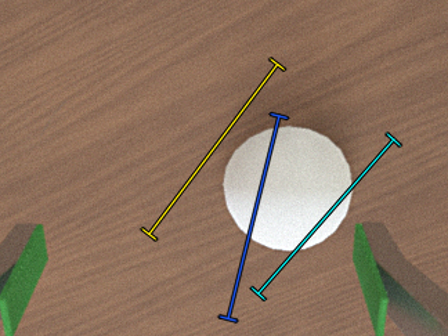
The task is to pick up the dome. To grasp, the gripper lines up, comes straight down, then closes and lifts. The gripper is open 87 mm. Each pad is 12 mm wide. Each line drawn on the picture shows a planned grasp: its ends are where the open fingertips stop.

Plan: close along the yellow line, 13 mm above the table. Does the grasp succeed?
No.
